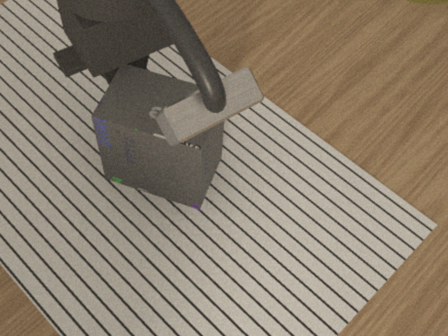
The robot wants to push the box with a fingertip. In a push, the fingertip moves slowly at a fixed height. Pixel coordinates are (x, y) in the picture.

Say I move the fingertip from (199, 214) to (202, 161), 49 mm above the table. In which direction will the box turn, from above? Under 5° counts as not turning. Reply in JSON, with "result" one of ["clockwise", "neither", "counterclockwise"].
{"result": "counterclockwise"}
